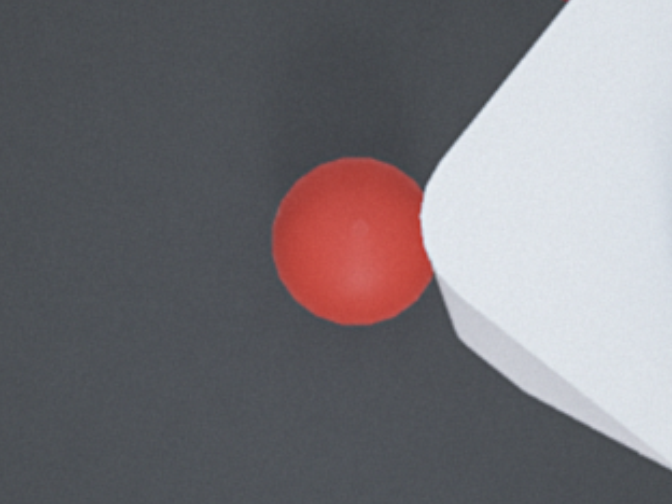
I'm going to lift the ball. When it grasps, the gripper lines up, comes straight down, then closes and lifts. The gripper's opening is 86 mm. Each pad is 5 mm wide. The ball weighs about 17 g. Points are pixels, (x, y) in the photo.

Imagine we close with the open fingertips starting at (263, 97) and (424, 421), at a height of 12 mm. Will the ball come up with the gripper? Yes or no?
Yes
